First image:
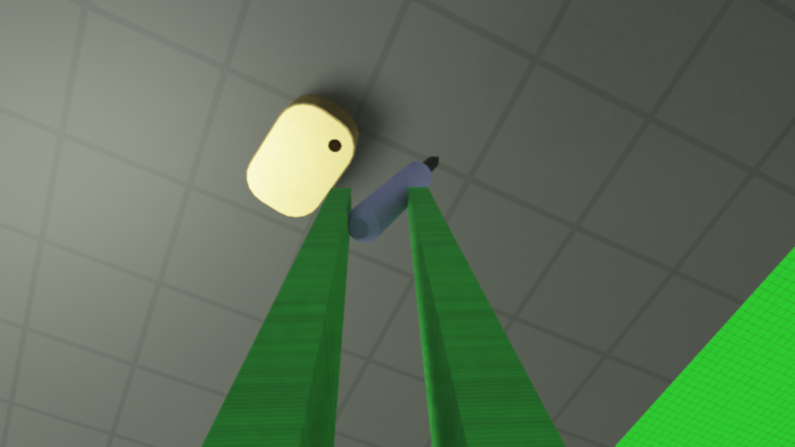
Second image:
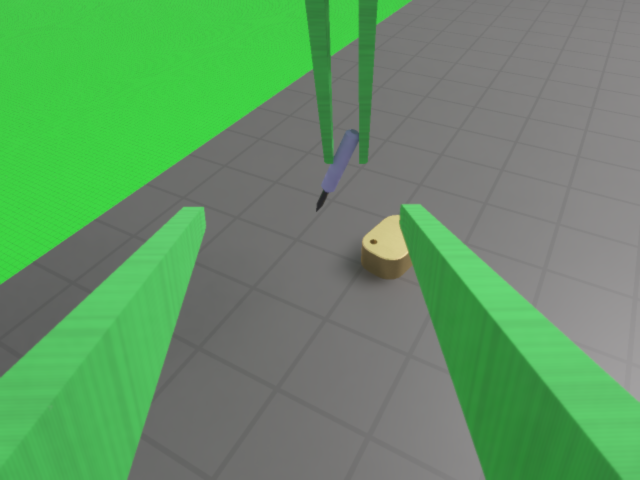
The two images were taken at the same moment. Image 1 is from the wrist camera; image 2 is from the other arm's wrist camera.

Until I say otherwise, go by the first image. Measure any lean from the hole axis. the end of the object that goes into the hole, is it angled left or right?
right

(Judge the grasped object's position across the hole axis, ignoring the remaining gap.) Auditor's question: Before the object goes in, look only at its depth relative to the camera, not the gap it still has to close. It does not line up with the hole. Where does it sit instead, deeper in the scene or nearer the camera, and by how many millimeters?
Nearer the camera, 8.2 mm

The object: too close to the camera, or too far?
Too close

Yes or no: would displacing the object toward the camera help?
No

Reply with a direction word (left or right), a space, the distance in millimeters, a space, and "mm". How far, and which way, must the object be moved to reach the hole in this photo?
left 39.0 mm

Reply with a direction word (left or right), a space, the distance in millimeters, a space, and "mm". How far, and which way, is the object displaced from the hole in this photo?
right 39.0 mm

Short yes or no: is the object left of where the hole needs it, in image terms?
No
